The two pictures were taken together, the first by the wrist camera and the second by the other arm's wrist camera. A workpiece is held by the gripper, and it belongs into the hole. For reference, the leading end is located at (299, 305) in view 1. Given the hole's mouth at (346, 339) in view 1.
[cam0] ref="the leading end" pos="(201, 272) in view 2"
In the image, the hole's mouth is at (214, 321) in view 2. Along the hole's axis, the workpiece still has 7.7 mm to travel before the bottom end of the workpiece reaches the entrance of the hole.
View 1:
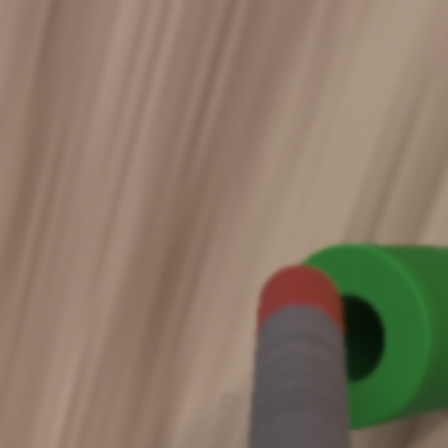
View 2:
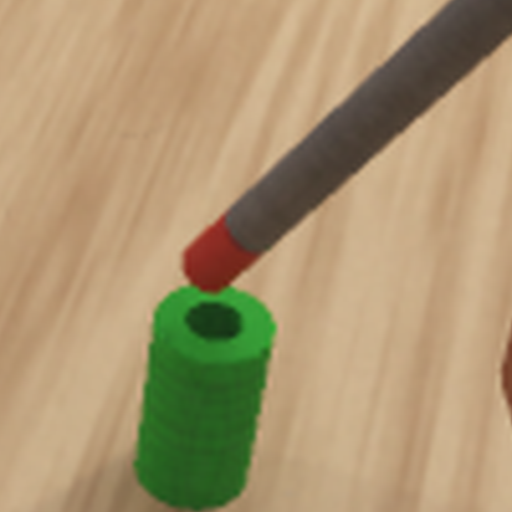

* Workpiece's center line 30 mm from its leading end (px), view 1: (299, 407)
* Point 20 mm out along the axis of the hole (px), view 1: (271, 347)
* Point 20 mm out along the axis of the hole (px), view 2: (229, 228)
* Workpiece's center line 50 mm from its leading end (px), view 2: (389, 101)
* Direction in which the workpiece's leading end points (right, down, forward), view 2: [-0.45, 0.45, 0.77]
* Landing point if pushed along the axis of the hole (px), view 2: (196, 307)
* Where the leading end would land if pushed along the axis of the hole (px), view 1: (327, 304)
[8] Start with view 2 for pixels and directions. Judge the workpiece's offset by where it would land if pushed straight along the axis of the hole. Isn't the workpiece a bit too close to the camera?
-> No
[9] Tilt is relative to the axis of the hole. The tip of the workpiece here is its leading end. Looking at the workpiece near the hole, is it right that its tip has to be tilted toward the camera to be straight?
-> Yes
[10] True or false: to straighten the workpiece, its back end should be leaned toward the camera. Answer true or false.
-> false
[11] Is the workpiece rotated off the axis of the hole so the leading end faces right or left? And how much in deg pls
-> Left, 27.9 degrees
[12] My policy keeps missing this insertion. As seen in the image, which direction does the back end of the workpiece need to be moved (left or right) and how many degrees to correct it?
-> Left, 27.9 degrees
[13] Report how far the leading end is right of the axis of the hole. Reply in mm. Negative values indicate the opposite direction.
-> -3.4
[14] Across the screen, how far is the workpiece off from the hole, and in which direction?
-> 3.4 mm to the left
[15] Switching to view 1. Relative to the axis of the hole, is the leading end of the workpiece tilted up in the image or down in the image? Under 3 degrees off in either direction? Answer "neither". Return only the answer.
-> Up
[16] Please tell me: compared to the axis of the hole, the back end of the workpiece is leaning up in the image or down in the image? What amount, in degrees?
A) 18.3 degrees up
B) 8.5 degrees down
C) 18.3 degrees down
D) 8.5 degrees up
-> C
